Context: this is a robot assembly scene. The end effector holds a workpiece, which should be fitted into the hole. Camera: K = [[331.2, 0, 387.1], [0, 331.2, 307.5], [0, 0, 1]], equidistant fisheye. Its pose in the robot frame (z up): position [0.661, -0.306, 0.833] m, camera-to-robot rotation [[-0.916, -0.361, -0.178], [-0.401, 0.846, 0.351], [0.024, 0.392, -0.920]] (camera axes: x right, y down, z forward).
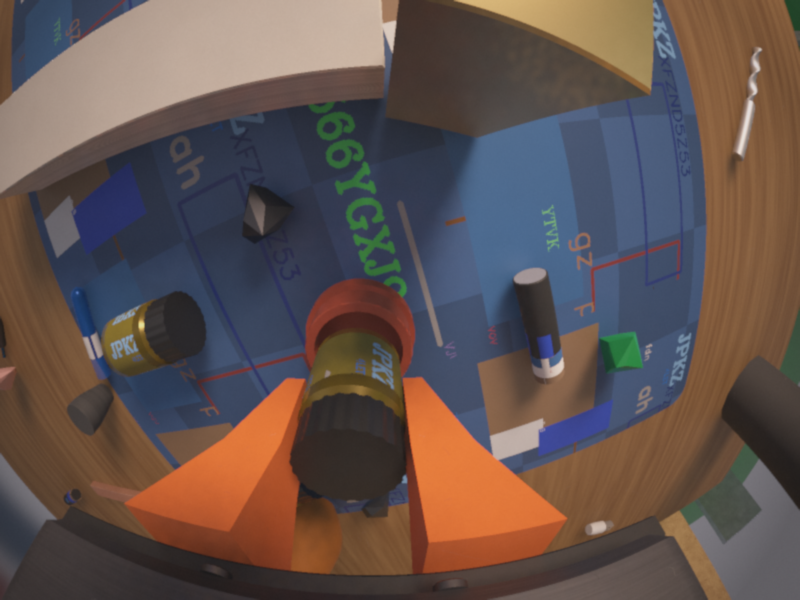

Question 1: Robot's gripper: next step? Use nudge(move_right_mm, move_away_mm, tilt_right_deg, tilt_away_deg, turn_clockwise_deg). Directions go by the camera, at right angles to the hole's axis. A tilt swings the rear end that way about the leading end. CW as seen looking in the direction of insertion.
nudge(-0.1, -0.6, 0, 0, 0)
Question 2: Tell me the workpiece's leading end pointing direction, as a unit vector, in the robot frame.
[0.00, 0.00, -1.00]
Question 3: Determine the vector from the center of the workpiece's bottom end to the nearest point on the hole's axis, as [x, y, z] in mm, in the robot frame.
[0.2, -0.5, 0.0]
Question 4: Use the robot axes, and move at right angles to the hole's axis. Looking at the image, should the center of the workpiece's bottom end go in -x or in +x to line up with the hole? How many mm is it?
0.2 mm +x
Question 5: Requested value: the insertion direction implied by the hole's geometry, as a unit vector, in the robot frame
[0.00, 0.00, -1.00]
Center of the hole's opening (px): (358, 352)
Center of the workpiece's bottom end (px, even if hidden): (357, 362)
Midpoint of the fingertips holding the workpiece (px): (355, 398)
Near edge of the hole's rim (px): (362, 311)
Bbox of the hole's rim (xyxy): [314, 311, 403, 388]
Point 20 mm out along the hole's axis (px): (354, 386)
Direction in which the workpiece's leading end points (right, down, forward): [-0.02, -0.39, 0.92]
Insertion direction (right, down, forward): [-0.02, -0.39, 0.92]
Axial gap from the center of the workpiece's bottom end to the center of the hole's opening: 5.6 mm
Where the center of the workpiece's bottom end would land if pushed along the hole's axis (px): (358, 354)
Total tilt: 0°
